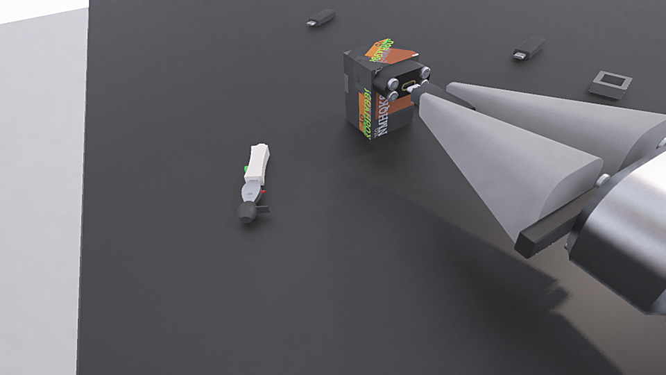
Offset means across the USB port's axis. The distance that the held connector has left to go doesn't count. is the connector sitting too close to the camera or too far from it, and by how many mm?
too close to the camera, 8.8 mm

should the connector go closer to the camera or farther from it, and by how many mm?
farther from the camera, 8.8 mm

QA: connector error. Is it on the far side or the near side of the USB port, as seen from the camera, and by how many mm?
Near side, 8.8 mm
